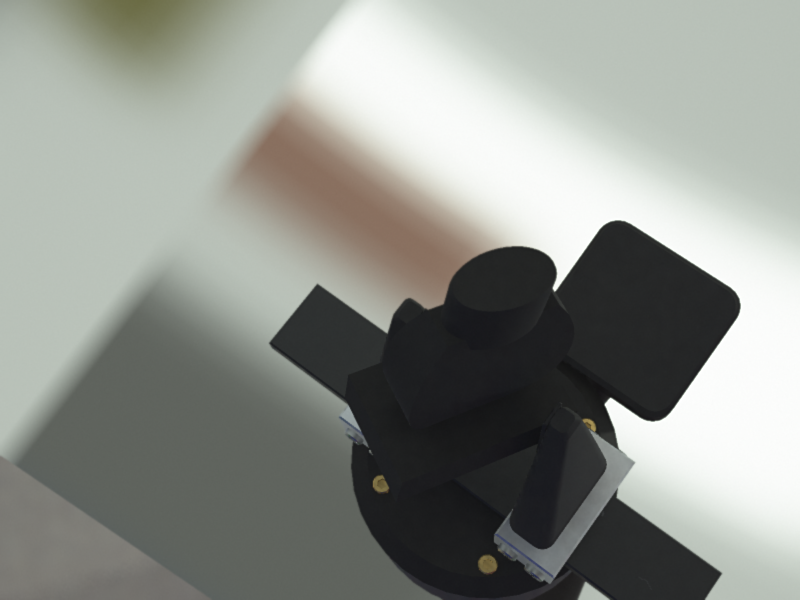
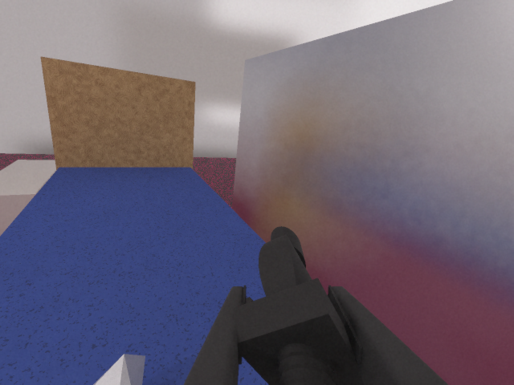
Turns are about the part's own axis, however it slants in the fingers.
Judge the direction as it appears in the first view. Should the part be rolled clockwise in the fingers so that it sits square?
no
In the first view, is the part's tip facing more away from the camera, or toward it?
toward
